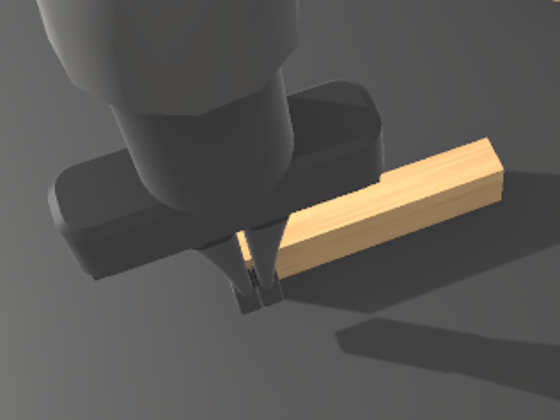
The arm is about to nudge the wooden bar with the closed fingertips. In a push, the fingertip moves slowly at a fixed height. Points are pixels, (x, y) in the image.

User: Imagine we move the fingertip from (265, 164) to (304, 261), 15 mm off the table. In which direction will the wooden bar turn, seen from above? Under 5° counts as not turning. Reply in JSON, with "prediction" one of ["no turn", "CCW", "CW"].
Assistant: {"prediction": "CCW"}
